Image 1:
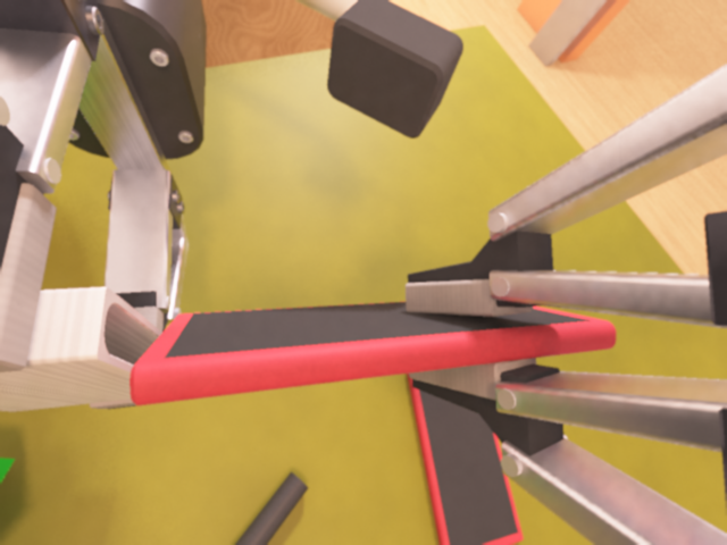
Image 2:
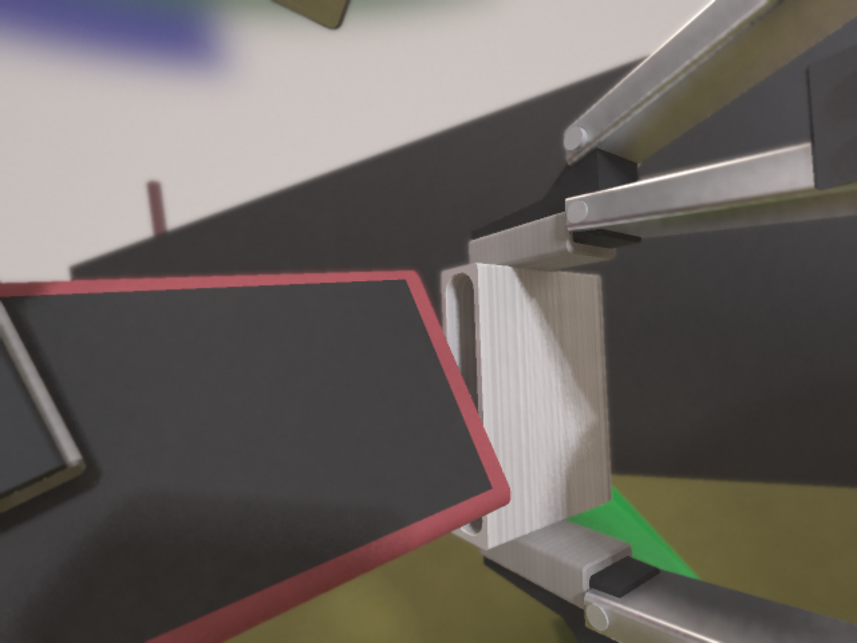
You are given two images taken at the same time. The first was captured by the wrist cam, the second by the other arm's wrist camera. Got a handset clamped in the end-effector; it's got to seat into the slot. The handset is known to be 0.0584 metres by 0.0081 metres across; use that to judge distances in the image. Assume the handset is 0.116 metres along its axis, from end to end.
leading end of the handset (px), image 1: [160, 347]
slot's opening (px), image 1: [155, 354]
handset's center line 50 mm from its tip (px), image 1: [353, 332]
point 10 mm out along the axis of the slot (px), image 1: [196, 350]
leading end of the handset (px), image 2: [453, 378]
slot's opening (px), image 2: [462, 401]
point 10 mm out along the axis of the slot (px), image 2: [428, 406]
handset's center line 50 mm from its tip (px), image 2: [222, 428]
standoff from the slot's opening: 0.3 cm
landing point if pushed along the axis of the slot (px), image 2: [462, 377]
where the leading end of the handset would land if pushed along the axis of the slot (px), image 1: [148, 348]
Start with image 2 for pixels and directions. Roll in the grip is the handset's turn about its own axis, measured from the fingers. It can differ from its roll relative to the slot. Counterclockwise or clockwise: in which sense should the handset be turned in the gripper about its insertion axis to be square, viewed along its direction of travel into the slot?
Clockwise
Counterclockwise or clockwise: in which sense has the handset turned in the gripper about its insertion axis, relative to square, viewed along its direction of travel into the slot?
Counterclockwise
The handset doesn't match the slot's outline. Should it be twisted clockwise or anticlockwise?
clockwise
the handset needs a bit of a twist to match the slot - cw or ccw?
cw
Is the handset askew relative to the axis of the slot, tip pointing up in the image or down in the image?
up
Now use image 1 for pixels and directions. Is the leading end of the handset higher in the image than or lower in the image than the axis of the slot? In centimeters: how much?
higher, 0.1 cm
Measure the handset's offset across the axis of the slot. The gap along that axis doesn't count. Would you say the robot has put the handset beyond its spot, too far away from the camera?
No
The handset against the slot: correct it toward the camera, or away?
away
